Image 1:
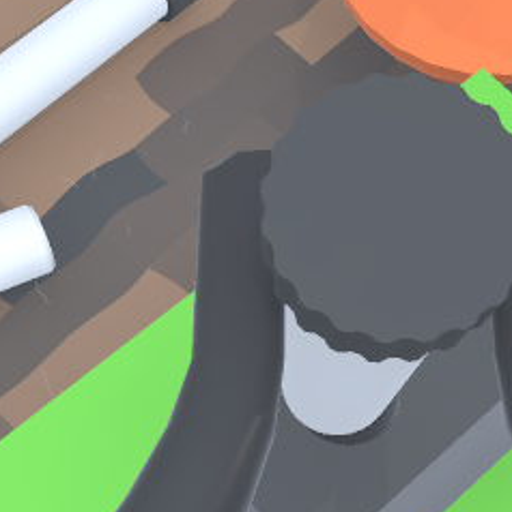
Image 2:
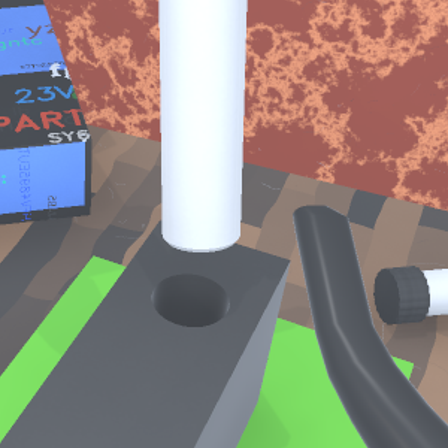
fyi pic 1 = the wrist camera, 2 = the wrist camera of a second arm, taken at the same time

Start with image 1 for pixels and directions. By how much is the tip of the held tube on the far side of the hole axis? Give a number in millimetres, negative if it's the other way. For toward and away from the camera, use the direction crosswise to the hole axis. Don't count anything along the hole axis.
-3.9
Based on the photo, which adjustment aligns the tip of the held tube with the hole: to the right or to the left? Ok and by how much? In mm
1.8 mm right
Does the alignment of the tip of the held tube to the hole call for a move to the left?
no
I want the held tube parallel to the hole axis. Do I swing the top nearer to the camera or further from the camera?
further
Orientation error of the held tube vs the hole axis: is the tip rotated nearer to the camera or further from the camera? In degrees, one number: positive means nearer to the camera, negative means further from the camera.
-17
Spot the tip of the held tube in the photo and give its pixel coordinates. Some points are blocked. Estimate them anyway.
(336, 380)
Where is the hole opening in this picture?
(346, 394)
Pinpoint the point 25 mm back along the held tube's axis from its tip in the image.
(345, 356)
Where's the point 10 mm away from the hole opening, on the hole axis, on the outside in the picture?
(352, 367)
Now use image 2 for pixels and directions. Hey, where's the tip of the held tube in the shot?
(201, 238)
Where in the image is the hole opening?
(190, 299)
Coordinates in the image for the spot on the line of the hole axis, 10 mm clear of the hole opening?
(195, 264)
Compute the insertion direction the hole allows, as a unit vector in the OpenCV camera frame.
[0.03, 0.74, 0.68]
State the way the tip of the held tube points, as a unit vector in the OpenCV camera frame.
[0.08, 0.90, 0.43]
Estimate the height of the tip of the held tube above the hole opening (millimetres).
13.3
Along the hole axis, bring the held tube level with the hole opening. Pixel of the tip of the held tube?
(194, 286)
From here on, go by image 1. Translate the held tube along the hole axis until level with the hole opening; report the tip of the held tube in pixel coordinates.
(329, 415)
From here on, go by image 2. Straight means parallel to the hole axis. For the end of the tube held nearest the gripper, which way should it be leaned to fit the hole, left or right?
right
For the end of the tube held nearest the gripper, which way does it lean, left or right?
left
